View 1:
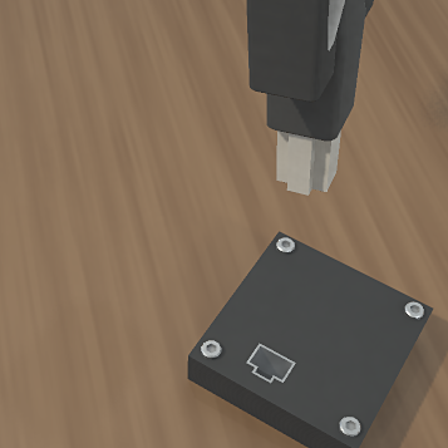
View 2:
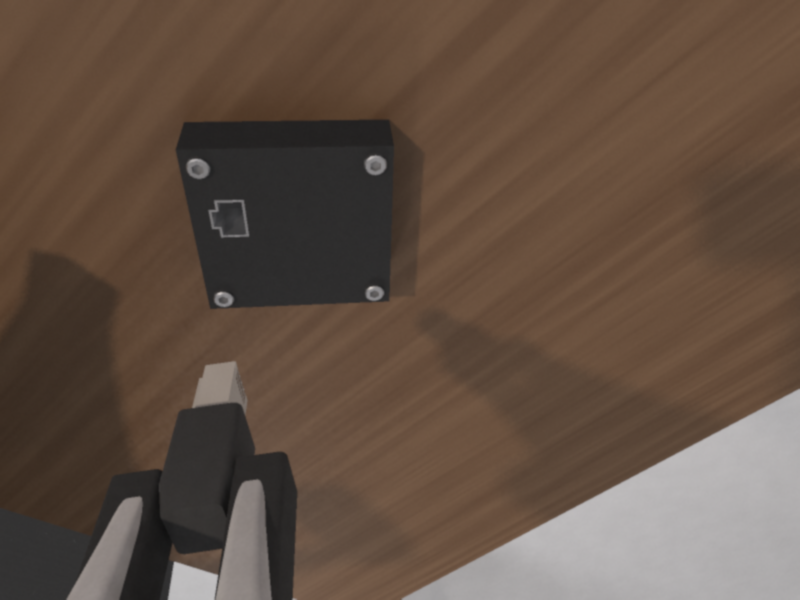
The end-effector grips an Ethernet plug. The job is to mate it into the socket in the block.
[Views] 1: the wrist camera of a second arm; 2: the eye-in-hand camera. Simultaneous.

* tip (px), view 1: [306, 177]
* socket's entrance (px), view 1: [271, 362]
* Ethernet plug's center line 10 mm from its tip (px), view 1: [308, 138]
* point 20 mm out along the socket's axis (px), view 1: [280, 330]
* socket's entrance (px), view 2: [232, 218]
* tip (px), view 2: [227, 382]
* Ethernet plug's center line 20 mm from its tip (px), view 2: [214, 447]
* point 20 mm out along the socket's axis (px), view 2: [225, 259]
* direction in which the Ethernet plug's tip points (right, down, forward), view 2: [-0.10, -0.55, 0.83]
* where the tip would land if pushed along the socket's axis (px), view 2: [249, 203]
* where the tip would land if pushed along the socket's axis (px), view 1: [265, 341]
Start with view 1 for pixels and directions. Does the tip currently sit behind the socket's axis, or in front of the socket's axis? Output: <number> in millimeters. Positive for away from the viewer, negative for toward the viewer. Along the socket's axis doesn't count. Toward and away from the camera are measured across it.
7.3
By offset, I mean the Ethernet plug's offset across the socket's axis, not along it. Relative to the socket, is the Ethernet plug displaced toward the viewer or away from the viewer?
Away from the viewer
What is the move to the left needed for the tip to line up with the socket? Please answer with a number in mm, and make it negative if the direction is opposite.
-3.5
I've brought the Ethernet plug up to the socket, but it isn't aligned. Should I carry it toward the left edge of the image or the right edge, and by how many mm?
The right edge, 3.5 mm
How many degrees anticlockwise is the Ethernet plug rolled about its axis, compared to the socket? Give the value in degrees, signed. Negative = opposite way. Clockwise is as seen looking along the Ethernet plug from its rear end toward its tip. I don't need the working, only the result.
7
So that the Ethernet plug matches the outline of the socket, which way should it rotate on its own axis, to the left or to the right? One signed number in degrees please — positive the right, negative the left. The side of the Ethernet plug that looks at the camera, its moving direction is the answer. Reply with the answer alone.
-7
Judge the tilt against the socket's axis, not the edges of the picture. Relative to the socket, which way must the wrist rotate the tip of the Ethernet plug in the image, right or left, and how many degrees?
Left, 9 degrees
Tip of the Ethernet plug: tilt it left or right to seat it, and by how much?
Left by 9°
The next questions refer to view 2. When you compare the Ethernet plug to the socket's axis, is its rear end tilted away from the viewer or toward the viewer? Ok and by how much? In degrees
8° toward
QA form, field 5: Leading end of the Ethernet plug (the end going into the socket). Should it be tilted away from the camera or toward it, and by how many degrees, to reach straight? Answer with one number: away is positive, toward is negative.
-8°
